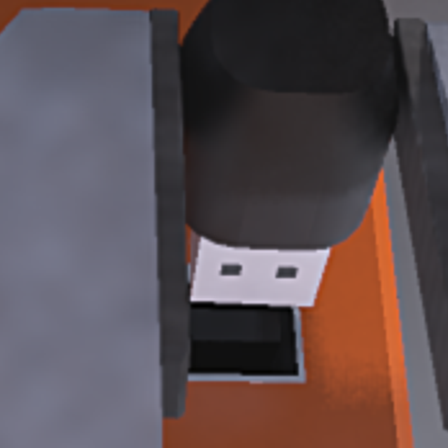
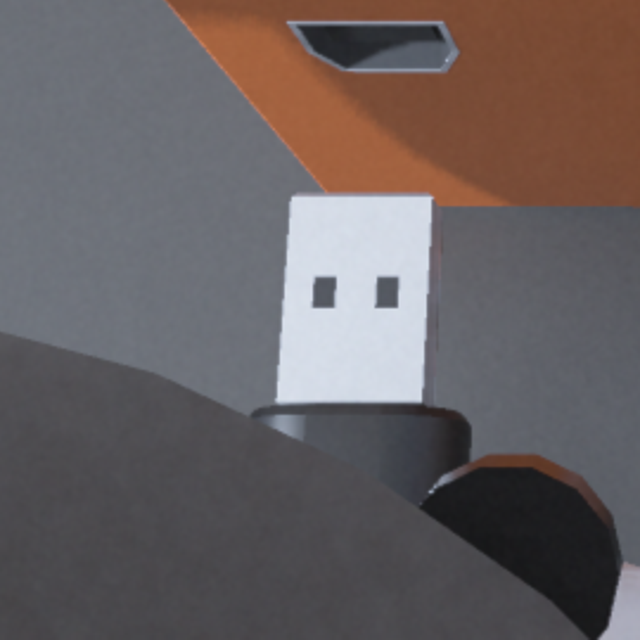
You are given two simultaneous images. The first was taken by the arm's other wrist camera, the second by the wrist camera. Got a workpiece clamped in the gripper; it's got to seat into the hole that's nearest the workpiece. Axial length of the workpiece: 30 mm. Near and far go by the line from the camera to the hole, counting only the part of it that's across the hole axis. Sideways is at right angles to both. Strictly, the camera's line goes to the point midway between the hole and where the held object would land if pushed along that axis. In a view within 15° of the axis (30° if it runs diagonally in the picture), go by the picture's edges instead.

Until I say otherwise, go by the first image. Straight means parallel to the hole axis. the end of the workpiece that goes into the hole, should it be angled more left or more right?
left

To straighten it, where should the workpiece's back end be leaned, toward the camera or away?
It should be leaned toward the camera.

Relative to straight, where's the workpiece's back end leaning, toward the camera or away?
It's leaning away from the camera.

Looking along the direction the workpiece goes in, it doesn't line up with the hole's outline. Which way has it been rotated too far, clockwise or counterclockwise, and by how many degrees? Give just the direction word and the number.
clockwise 2

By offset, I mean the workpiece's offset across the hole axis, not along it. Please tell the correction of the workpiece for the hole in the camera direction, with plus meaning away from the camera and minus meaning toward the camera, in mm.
-1.7 mm
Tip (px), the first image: (249, 252)
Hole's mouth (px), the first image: (236, 321)
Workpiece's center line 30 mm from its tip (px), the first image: (299, 28)
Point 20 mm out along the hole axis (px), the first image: (270, 222)
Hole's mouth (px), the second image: (380, 47)
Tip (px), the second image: (373, 206)
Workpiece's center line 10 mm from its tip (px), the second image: (363, 378)
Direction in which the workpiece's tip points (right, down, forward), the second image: [0.00, -0.95, 0.31]
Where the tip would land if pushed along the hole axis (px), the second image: (387, 57)
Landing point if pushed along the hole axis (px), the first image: (235, 296)

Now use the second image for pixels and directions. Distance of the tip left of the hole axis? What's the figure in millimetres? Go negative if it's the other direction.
-0.4

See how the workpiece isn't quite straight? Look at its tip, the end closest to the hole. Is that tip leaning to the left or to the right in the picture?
Left

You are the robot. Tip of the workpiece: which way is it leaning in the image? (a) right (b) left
b
